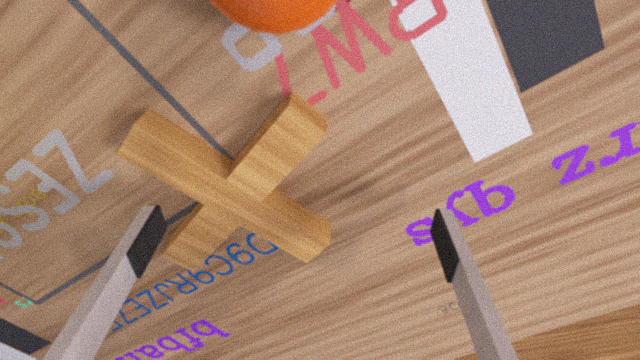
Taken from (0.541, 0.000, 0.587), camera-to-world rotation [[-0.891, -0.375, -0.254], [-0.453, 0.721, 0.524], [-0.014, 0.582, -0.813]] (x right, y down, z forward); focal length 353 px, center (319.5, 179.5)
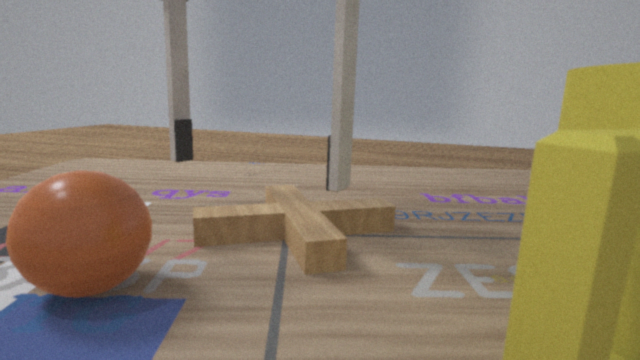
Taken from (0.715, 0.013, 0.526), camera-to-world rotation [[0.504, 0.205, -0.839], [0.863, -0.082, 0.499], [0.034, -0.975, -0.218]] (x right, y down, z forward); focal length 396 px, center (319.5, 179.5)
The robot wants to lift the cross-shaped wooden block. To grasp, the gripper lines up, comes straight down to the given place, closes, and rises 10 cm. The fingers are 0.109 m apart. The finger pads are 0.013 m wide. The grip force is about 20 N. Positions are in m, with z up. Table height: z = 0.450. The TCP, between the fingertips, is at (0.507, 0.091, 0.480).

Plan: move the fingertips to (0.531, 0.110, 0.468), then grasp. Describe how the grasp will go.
The fingers miss it, and close on air.

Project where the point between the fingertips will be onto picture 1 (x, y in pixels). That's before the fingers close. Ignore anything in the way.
(232, 211)

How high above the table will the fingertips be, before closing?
0.018 m
